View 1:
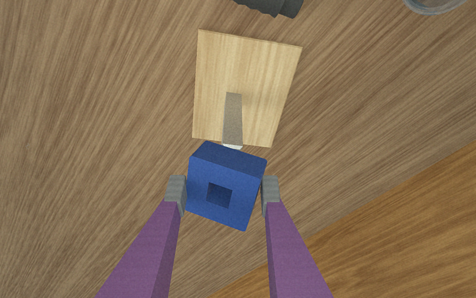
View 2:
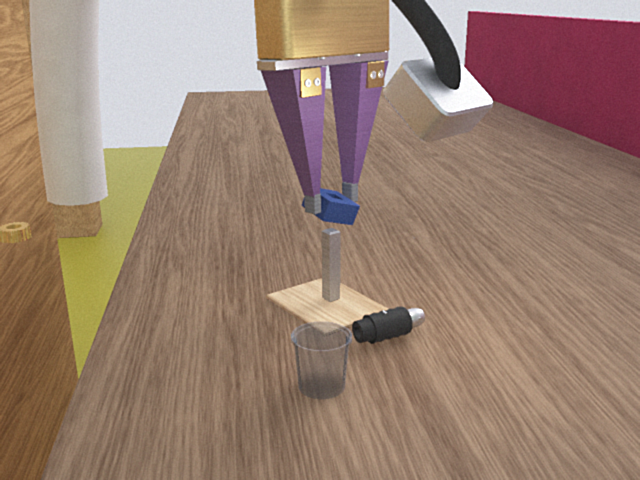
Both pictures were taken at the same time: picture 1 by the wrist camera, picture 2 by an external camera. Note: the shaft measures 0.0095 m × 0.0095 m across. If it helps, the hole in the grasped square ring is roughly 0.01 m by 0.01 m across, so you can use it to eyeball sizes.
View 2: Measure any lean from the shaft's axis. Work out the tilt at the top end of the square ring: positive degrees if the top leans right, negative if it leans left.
+19.9°

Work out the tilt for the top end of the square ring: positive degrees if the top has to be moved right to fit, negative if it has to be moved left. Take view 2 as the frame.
-19.9°

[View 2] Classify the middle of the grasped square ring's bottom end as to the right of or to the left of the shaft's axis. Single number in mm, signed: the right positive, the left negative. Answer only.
-2.9

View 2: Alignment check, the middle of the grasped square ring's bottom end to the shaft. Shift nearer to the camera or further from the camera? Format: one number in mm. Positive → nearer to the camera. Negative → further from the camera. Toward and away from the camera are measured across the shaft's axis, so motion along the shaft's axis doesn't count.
3.4

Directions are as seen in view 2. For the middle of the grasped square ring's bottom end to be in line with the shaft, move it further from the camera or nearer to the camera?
Nearer

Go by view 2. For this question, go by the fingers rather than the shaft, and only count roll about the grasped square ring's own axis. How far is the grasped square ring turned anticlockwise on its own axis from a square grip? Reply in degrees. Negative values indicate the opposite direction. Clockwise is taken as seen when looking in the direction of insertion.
-11.2

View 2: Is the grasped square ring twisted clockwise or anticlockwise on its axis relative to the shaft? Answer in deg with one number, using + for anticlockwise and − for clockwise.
-0.2

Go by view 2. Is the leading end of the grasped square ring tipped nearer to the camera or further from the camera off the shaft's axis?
Nearer
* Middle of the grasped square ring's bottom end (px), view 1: [230, 176]
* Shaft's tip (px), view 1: [231, 154]
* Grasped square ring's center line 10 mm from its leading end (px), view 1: [222, 188]
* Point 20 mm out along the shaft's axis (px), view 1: [230, 186]
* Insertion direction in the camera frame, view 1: [0.00, -0.63, 0.77]
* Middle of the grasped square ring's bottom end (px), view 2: [326, 215]
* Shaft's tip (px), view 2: [331, 230]
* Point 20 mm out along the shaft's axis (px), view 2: [331, 203]
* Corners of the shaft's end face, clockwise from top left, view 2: [324, 229], [332, 227], [338, 230], [330, 232]
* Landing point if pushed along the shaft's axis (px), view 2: [326, 228]
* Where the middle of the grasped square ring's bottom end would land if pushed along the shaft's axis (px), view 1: [230, 161]

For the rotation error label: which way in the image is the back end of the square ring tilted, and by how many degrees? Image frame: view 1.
Left, 16.8°

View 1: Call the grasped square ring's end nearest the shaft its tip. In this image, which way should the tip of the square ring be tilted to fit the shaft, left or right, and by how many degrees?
Left, 16.8 degrees

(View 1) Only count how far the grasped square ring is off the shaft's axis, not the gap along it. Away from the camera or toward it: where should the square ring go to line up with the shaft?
Toward it

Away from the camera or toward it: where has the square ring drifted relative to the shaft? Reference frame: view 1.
Away from it
